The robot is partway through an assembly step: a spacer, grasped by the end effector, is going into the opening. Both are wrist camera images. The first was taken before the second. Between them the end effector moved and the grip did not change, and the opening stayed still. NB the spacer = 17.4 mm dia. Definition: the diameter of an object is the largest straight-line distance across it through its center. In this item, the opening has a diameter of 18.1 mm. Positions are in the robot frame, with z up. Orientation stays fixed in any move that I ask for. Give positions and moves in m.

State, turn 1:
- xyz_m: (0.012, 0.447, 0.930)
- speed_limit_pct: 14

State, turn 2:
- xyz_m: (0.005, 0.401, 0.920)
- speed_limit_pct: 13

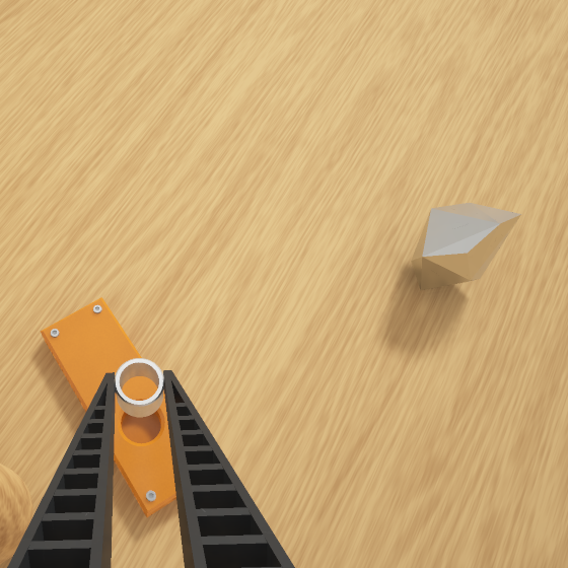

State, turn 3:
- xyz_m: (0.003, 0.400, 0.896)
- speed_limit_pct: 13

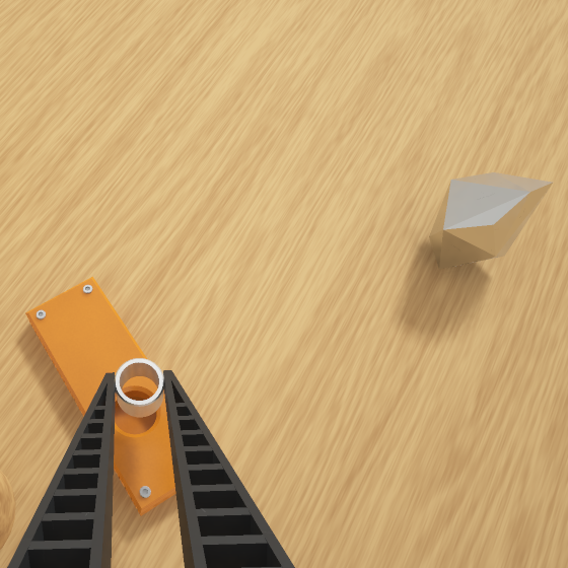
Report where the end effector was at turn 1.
(0.012, 0.447, 0.930)
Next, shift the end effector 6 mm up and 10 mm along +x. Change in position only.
(0.010, 0.000, 0.006)
